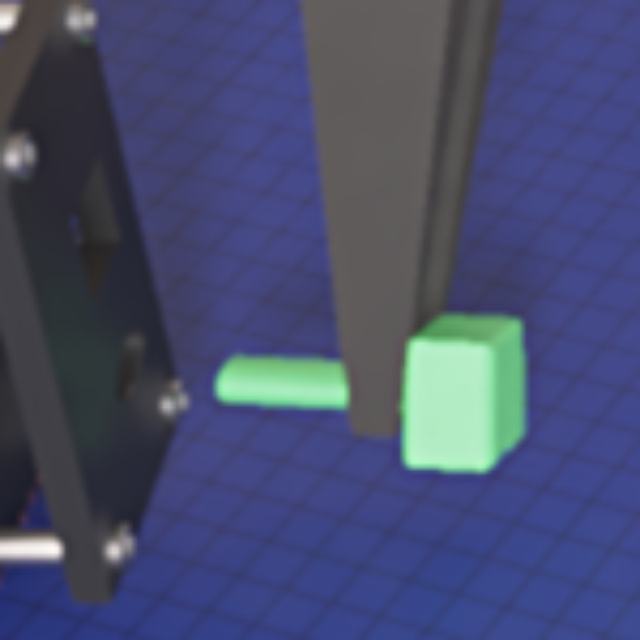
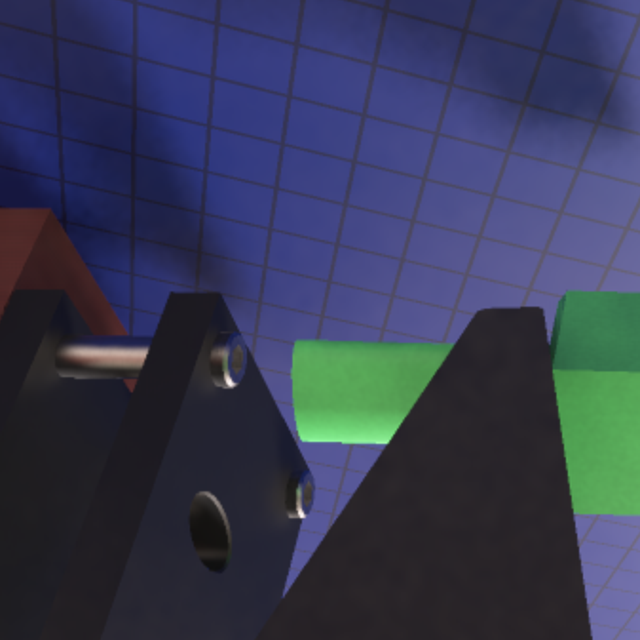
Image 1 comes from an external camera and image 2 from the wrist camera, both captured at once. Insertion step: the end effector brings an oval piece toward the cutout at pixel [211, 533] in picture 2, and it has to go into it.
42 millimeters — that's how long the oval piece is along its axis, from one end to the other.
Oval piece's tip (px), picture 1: (233, 378)
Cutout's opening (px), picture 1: (129, 364)
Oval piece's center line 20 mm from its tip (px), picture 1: (363, 385)
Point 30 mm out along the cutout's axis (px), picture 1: (330, 362)
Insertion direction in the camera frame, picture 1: [-0.98, 0.03, 0.21]
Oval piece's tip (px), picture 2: (300, 390)
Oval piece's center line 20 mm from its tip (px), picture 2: (476, 395)
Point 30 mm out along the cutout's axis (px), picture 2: (469, 541)
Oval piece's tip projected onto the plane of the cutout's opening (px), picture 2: (210, 388)
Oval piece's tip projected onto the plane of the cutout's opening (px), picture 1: (164, 379)

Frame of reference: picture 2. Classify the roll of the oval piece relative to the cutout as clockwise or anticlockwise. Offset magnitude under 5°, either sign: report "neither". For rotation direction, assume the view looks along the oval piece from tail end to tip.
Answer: Clockwise

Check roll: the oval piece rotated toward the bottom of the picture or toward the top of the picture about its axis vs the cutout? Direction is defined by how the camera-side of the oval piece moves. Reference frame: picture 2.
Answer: Up

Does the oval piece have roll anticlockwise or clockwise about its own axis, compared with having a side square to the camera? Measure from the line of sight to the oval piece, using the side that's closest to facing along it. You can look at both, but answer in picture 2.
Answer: Anticlockwise

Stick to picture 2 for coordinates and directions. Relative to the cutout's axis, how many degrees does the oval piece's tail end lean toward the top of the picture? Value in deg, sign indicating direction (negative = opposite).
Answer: 0

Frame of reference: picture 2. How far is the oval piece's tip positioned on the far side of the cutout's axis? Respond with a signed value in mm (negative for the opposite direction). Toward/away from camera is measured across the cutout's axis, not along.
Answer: -4

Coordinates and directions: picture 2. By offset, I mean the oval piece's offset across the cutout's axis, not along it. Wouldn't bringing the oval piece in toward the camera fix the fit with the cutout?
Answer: No

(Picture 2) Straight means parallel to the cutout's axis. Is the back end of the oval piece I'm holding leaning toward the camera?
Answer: No.

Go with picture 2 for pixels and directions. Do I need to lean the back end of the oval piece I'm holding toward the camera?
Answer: Yes.

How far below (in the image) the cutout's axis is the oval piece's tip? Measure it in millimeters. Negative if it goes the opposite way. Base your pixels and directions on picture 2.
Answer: -16

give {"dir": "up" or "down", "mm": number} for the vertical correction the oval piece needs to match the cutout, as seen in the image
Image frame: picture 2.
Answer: {"dir": "down", "mm": 16}

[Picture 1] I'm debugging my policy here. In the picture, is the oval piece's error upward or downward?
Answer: Downward

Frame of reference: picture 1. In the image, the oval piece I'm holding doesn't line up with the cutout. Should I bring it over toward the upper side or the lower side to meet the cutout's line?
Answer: upper
